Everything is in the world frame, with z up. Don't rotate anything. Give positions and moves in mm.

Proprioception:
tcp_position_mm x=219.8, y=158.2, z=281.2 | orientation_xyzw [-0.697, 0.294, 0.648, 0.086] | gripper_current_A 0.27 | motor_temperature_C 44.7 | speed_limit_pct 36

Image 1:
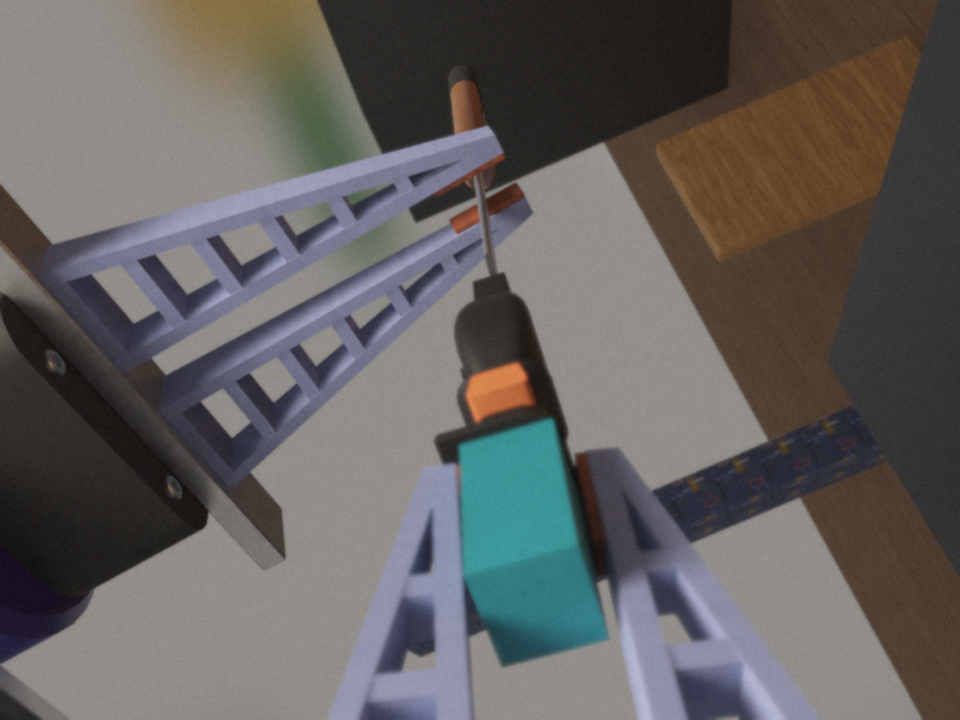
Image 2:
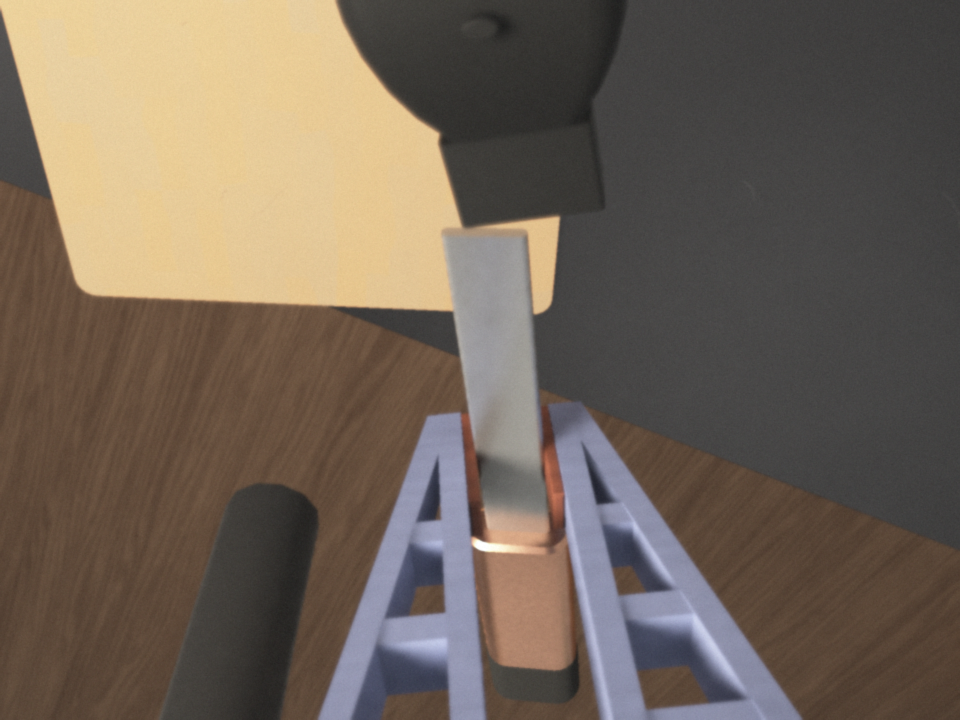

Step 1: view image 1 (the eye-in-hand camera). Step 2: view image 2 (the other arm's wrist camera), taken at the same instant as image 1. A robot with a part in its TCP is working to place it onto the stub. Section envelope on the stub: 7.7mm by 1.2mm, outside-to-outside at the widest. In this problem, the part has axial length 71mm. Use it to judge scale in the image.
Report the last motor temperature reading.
44.7 C
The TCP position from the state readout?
x=219.8, y=158.2, z=281.2
